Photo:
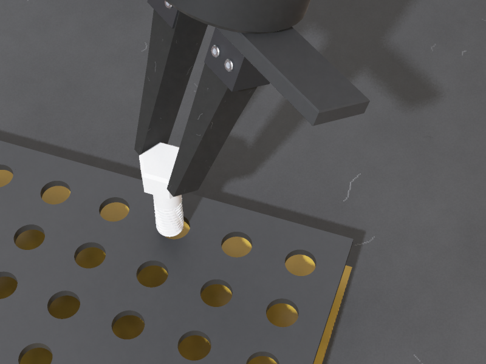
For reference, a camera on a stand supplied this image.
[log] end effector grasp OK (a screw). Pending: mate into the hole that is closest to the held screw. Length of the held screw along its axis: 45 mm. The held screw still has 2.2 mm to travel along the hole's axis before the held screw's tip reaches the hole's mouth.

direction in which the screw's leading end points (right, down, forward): [-0.01, 0.61, 0.79]
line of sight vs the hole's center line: 35°

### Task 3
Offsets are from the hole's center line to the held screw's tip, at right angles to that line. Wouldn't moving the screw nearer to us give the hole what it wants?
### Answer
No

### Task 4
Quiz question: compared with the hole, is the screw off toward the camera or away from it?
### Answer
Toward it
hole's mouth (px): [174, 226]

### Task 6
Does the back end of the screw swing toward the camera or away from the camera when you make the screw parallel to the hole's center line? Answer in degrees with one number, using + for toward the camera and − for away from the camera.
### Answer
0
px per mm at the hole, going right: 2.3

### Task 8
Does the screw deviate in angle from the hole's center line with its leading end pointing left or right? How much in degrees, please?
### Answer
0°
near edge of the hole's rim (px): [175, 239]
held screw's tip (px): [170, 226]

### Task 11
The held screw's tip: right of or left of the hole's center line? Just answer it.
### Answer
left

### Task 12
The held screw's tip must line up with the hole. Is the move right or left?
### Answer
right
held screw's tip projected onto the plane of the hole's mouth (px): [170, 229]
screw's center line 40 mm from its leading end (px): [164, 168]
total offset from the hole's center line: 2.2 mm
